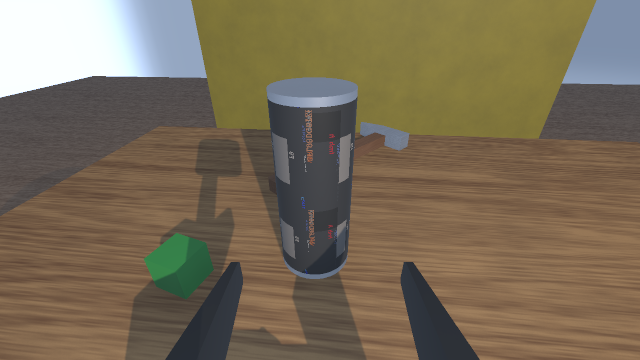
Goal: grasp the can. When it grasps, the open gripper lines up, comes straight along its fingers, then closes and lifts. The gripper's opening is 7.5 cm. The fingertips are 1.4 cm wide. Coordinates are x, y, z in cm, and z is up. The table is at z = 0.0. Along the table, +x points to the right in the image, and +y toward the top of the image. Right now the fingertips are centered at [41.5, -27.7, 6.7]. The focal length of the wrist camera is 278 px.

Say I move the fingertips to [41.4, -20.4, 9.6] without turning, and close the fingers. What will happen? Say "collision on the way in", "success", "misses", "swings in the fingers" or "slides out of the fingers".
success

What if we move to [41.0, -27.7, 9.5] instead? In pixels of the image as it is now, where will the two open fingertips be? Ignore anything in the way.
[219, 224] and [399, 224]

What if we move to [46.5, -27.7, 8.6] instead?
[351, 238] and [525, 238]
